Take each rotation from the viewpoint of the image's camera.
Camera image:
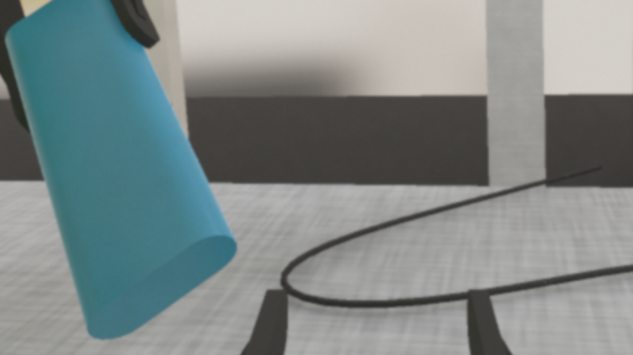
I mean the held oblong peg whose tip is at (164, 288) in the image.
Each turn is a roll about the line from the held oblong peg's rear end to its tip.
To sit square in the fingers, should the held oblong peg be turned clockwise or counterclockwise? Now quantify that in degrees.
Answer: counterclockwise, 8.5°
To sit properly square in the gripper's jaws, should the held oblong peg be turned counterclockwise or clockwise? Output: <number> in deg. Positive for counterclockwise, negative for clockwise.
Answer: 8.5
